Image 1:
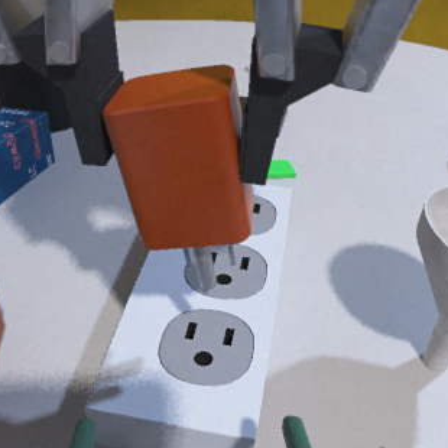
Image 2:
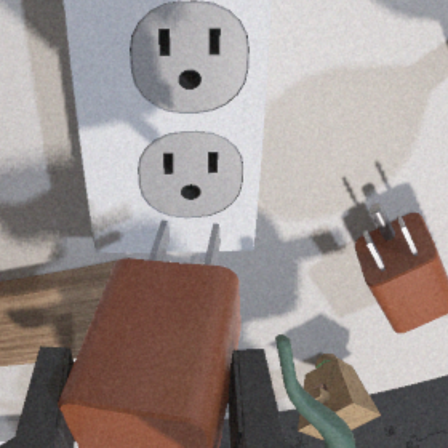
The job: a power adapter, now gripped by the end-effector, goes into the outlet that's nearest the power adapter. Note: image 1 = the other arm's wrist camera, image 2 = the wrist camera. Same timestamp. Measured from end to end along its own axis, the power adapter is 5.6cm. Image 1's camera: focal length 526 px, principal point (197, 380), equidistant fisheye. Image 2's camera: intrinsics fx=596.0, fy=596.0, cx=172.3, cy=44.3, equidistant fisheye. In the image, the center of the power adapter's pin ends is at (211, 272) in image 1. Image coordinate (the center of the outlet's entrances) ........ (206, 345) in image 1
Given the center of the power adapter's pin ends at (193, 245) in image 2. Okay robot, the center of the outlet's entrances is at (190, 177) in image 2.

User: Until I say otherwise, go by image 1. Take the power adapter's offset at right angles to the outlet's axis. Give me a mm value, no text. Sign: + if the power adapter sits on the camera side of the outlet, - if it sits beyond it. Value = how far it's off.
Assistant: -2
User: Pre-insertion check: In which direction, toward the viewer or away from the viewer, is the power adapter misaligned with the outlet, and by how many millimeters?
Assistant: Away from the viewer, 2 mm
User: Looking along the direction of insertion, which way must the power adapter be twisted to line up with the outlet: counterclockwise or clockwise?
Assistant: clockwise
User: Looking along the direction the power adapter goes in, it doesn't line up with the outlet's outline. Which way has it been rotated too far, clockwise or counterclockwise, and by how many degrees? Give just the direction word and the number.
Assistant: counterclockwise 5
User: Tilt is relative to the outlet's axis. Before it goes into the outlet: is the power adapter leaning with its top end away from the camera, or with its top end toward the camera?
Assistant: away
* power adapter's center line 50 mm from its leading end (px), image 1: (175, 109)
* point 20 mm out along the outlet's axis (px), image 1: (209, 300)
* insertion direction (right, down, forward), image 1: [-0.02, 0.61, 0.80]
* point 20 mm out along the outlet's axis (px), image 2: (192, 224)
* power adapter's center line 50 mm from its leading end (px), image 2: (145, 417)
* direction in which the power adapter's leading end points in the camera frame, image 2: [0.21, -0.43, 0.88]
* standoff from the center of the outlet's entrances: 30 mm
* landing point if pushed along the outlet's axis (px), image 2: (190, 171)
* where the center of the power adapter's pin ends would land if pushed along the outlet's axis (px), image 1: (207, 340)
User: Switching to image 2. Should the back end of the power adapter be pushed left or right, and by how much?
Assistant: Right, 12°
